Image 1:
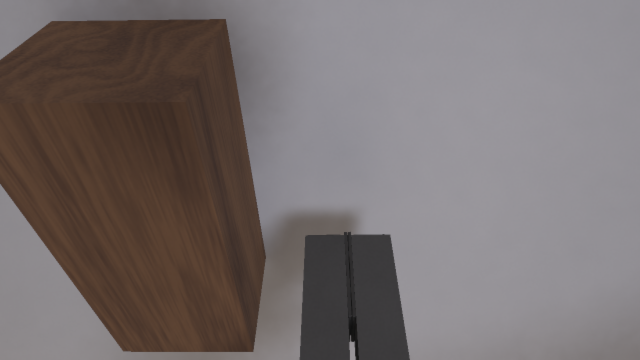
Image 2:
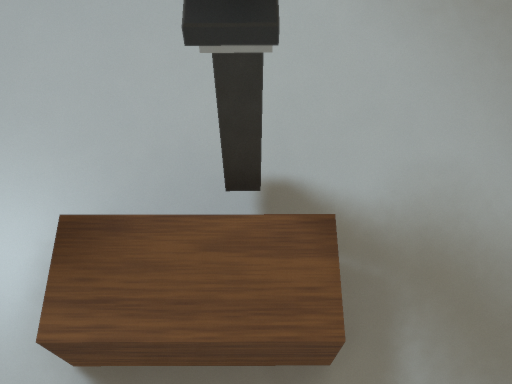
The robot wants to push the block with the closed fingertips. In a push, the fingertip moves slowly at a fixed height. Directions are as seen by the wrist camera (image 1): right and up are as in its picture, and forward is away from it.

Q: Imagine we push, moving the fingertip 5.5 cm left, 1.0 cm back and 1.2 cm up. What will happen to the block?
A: It slides along with almost no turn.
